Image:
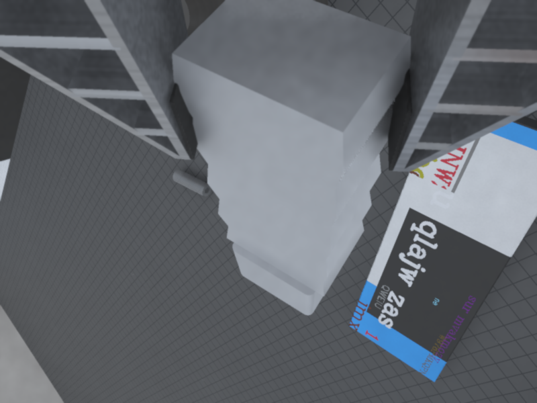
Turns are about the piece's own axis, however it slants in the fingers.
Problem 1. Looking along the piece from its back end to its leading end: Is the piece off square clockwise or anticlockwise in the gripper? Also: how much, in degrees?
27° clockwise
